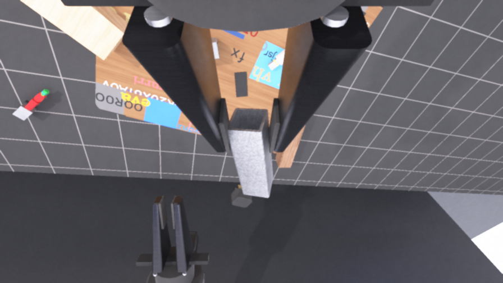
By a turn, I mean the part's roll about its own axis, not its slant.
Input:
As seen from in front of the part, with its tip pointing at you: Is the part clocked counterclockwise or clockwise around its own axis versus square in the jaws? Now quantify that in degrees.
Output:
Counterclockwise, 13°

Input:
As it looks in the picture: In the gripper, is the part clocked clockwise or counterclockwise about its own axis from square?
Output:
Clockwise

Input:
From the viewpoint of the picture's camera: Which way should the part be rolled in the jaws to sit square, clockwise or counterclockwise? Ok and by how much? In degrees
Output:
Counterclockwise, 13°
